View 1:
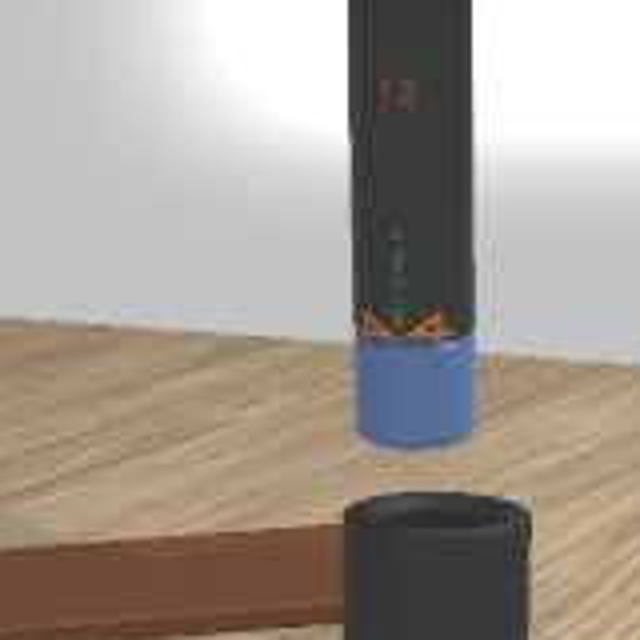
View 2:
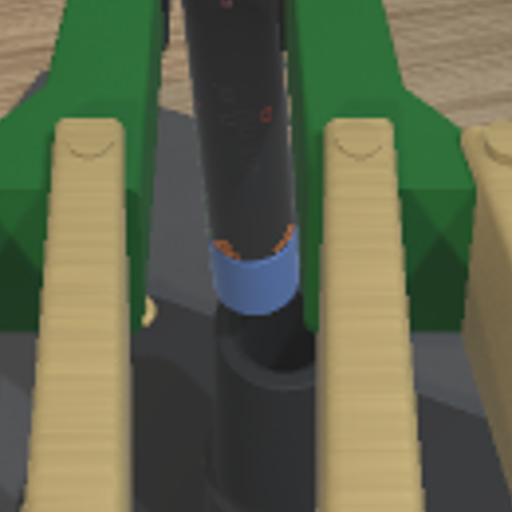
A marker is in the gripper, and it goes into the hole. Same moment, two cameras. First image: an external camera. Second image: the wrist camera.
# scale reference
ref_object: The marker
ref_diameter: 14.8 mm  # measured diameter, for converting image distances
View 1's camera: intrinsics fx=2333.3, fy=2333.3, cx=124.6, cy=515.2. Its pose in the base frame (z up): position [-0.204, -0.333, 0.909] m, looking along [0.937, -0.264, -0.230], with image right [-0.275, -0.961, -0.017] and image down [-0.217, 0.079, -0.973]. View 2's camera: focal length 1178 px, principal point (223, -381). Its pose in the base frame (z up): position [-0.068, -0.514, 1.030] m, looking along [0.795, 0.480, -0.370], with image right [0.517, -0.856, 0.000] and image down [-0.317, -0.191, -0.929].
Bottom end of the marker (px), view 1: (415, 435)
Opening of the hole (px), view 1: (436, 511)
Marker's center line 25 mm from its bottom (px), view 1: (412, 235)
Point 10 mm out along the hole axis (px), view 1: (437, 433)
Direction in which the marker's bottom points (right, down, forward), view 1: [0.05, 0.95, 0.30]
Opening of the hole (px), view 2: (282, 322)
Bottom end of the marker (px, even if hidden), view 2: (256, 278)
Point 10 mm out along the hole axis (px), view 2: (283, 281)
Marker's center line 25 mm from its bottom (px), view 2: (246, 170)
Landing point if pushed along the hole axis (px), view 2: (255, 322)
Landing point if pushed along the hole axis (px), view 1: (414, 517)

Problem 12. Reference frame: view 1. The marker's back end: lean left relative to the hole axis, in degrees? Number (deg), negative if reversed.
1.4

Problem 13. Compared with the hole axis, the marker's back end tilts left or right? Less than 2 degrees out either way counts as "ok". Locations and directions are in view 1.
ok

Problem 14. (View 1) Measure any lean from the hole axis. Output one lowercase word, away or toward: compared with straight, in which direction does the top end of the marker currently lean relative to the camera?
toward

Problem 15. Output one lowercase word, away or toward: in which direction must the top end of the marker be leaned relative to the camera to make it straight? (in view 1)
away

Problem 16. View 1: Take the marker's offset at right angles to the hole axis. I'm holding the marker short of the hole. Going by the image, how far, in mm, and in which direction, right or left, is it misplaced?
2.7 mm, left

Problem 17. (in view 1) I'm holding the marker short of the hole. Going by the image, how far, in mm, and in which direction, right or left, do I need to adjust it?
2.7 mm, right

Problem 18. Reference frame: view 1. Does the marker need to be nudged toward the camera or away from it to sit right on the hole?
Away from it

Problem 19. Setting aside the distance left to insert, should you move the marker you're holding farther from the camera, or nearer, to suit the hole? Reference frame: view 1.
Farther

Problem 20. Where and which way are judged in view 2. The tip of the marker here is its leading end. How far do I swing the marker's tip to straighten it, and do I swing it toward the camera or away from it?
1.6°, toward the camera

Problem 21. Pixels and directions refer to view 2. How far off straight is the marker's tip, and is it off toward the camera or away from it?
1.6°, away from the camera
